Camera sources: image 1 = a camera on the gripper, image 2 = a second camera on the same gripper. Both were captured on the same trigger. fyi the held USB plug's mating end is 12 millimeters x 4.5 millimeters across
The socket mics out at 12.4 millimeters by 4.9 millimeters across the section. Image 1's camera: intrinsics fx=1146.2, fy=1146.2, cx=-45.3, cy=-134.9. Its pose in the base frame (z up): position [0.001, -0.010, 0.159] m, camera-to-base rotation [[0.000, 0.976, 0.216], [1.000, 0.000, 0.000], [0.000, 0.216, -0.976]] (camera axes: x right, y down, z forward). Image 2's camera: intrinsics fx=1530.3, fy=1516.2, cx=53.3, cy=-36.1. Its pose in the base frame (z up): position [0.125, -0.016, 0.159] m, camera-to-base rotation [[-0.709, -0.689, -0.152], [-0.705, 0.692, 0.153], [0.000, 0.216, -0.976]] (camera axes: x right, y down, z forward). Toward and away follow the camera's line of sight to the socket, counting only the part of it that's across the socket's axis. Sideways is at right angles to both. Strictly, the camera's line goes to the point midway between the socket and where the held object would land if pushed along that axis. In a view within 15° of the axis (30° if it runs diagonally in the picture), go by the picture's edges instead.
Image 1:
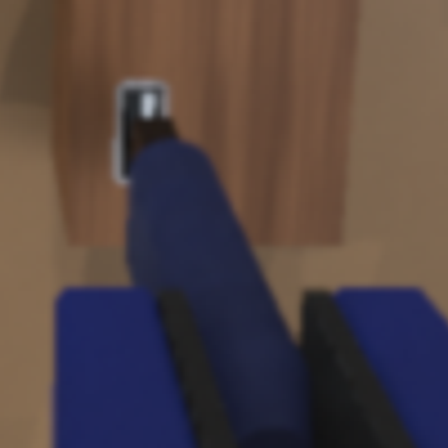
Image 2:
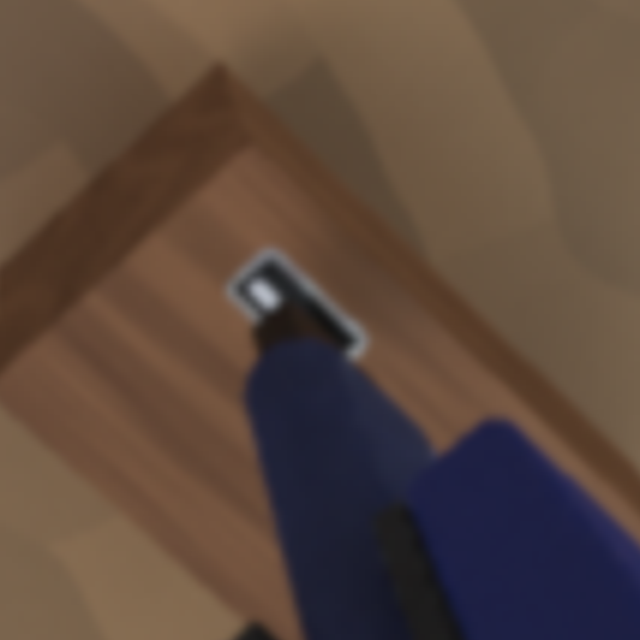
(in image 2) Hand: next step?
It's lined up and straight, so guide it straight in.
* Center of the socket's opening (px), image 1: [140, 133]
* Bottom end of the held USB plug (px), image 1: [150, 162]
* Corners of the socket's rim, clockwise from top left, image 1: [122, 86], [162, 86], [158, 179], [119, 179]
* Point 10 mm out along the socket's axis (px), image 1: [154, 171]
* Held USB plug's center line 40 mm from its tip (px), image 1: [229, 385]
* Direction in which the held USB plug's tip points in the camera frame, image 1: [0.00, -0.22, 0.98]
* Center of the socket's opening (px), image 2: [297, 315]
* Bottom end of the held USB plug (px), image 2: [313, 354]
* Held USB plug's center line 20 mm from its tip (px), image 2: [357, 477]
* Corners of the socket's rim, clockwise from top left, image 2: [232, 289], [270, 254], [361, 341], [323, 375]
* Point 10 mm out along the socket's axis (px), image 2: [314, 365]
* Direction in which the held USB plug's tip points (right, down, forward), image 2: [0.00, -0.22, 0.98]
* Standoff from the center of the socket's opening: 7.9 mm
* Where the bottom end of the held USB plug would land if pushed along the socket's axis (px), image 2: [299, 315]
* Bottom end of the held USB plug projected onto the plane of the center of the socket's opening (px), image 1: [139, 132]
